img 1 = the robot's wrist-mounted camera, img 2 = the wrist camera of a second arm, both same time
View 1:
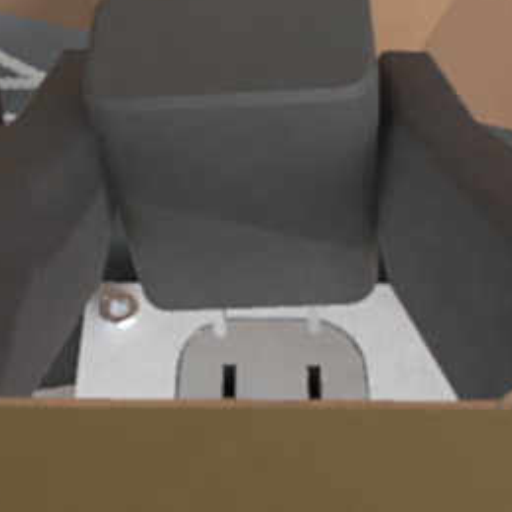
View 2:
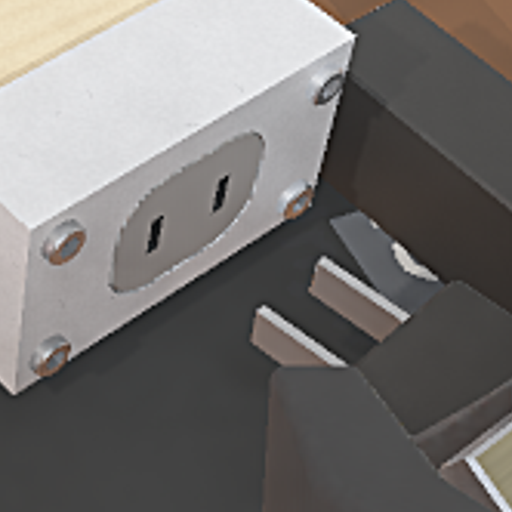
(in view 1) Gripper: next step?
Swing the grasped mains plug's tail end 5° right and 2° farther from the camera, pivoting on its leading end. Move the grasped mains plug 0.9 mm right and 1.0 mm closer to the camera. Then push it straight in.
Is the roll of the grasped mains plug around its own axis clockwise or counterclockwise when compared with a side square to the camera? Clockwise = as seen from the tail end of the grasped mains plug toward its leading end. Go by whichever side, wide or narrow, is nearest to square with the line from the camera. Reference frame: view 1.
clockwise
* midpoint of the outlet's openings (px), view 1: (271, 386)
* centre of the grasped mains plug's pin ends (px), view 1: (267, 314)
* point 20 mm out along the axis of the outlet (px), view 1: (274, 315)
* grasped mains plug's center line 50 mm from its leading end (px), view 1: (235, 82)
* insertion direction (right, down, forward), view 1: [0.00, 0.74, 0.68]
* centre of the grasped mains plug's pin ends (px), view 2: (285, 297)
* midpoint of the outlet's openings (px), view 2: (188, 214)
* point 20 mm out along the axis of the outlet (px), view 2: (290, 302)
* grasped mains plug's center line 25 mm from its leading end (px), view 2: (436, 404)
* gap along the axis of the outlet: 18.5 mm
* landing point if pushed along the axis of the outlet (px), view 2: (191, 216)
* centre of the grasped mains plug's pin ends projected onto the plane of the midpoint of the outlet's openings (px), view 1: (265, 379)
